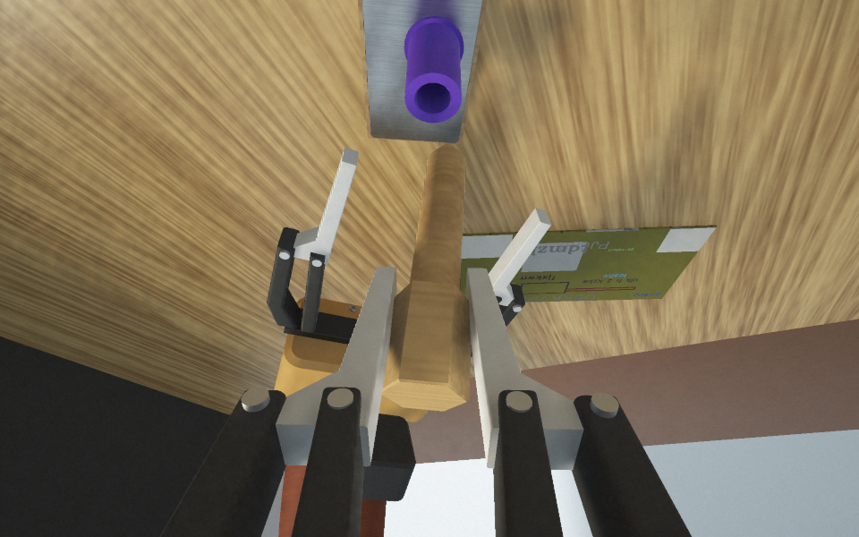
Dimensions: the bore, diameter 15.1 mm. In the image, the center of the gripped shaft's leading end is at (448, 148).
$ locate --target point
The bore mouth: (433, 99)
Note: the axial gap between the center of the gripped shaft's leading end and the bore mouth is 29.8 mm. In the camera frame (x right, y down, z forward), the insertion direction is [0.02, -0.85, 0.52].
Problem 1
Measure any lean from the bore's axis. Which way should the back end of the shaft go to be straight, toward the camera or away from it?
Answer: Away from the camera, by 5.1°.
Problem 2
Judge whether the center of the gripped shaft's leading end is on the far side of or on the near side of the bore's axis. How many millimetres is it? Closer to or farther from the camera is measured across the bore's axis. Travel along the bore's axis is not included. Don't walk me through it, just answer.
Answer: 0.2 mm to the far side
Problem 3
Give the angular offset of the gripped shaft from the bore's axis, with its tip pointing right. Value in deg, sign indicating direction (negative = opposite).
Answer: 4.2
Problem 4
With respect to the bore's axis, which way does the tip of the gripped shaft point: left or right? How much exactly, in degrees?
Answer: 4.2 degrees right
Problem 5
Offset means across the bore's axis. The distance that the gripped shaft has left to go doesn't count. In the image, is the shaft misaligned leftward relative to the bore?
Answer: No
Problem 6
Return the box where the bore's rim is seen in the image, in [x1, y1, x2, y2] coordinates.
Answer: [415, 83, 450, 114]
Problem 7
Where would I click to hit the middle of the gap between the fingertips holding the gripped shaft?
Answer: (431, 282)
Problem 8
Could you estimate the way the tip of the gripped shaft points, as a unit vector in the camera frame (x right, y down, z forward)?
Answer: [0.09, -0.80, 0.59]
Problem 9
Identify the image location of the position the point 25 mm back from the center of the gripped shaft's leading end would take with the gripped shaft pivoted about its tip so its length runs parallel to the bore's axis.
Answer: (448, 198)
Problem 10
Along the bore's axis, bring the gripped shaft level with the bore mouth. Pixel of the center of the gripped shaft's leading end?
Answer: (447, 99)
